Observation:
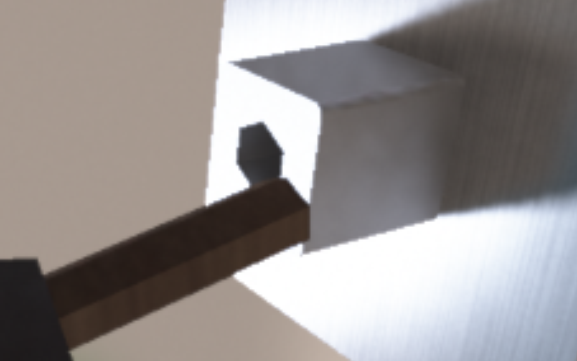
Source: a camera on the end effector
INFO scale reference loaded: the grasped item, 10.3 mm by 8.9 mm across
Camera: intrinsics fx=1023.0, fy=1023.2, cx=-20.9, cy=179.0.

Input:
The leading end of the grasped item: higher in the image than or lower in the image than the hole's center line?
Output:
lower
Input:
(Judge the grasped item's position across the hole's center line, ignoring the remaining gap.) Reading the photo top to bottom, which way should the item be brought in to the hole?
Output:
Toward the top
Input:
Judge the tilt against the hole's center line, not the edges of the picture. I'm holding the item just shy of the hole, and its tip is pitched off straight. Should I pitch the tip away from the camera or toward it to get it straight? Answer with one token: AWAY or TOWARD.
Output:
AWAY
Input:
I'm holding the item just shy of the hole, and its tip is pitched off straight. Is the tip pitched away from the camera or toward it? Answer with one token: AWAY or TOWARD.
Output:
TOWARD
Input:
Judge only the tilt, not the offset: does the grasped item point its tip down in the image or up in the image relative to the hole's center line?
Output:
up
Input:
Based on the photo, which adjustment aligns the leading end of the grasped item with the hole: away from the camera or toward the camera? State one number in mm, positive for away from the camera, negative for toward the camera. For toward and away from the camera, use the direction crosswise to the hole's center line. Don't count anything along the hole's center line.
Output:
15
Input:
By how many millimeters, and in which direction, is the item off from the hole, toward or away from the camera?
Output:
15 mm toward the camera
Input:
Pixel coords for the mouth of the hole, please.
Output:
[259, 157]
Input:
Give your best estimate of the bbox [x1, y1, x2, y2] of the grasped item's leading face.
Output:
[269, 179, 310, 236]
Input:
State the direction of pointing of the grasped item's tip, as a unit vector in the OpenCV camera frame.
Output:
[0.88, -0.34, 0.33]
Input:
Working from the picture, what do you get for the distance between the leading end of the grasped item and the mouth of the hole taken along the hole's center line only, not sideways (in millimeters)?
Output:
9
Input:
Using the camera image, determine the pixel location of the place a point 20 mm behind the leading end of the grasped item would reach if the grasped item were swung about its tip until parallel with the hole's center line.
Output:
[163, 239]
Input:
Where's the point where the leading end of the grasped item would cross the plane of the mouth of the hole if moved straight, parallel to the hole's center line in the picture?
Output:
[340, 195]
